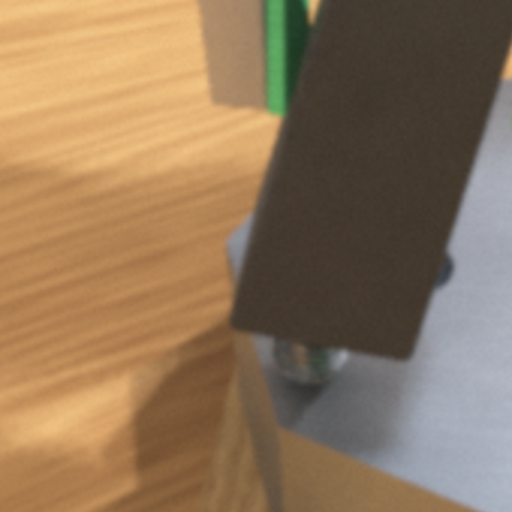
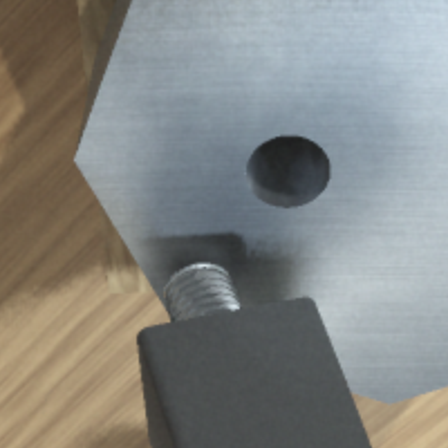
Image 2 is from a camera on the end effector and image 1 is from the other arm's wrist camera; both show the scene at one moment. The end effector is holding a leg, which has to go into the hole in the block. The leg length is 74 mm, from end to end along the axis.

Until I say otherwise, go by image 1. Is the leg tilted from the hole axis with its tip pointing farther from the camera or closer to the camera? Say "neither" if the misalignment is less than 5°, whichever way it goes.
farther

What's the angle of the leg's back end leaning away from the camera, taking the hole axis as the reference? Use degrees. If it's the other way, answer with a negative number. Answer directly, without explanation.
-6.8
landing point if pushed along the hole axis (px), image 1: [308, 358]
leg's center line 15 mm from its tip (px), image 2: [224, 363]
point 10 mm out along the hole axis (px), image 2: [295, 212]

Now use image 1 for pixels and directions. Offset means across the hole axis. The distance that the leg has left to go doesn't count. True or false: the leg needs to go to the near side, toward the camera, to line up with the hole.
False

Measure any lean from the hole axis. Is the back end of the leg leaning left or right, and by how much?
Right, 12.2°

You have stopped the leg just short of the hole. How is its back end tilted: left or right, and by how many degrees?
Right, 12.2°
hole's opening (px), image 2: [288, 172]
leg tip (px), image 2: [197, 288]
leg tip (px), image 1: [308, 352]
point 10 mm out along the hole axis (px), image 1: [416, 215]
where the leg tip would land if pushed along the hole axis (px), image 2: [197, 283]
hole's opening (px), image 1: [415, 266]

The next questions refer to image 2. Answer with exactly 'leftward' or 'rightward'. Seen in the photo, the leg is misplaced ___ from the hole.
leftward

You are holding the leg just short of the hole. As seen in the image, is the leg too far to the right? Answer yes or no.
No
